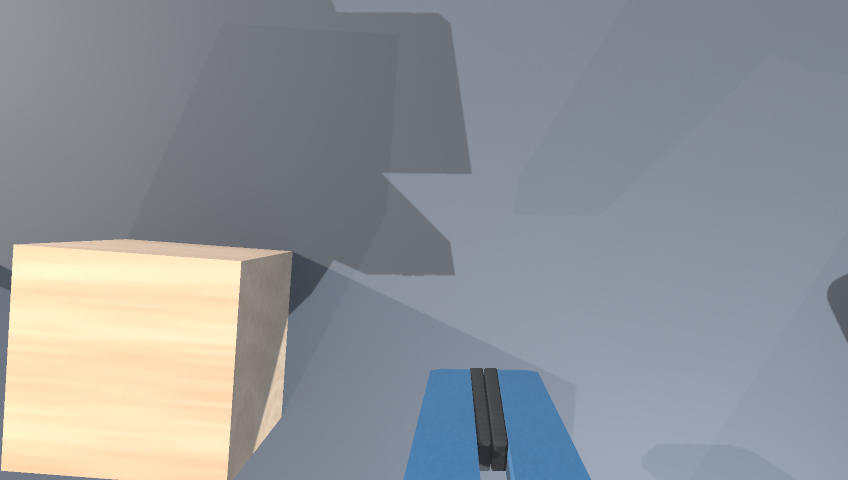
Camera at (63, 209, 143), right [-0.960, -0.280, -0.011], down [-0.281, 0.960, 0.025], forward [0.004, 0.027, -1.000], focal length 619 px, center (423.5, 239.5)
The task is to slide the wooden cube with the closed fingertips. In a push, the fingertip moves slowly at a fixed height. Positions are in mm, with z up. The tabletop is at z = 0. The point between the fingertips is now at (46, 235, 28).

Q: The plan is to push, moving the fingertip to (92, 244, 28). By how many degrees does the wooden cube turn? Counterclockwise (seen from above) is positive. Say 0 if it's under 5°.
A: 0

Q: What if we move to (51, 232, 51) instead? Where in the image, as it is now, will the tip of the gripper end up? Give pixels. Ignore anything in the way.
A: (466, 391)

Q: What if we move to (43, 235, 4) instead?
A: (484, 356)
